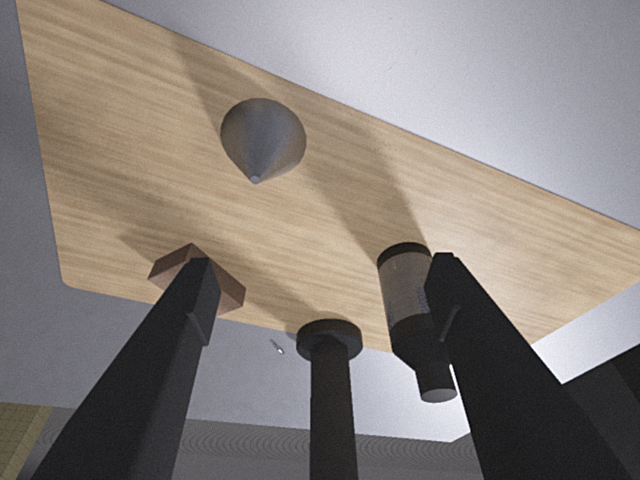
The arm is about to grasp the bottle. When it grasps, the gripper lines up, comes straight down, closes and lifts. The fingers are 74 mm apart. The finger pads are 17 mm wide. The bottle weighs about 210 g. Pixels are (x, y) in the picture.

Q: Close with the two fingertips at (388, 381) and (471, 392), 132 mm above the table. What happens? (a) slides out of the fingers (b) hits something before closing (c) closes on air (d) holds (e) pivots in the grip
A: d
